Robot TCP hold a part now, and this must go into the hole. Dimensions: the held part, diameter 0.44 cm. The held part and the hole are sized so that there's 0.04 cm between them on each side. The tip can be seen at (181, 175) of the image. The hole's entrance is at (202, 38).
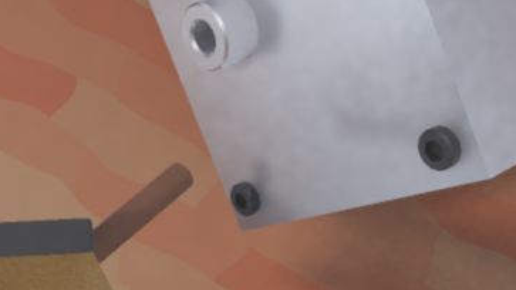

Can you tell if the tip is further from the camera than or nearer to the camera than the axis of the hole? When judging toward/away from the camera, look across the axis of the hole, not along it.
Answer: further

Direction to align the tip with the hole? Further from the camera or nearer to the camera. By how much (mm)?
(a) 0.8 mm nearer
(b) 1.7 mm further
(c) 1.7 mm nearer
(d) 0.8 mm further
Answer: c
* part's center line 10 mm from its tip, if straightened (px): (129, 199)
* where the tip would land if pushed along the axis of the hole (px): (239, 148)
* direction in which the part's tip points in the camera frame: [0.69, -0.59, 0.43]
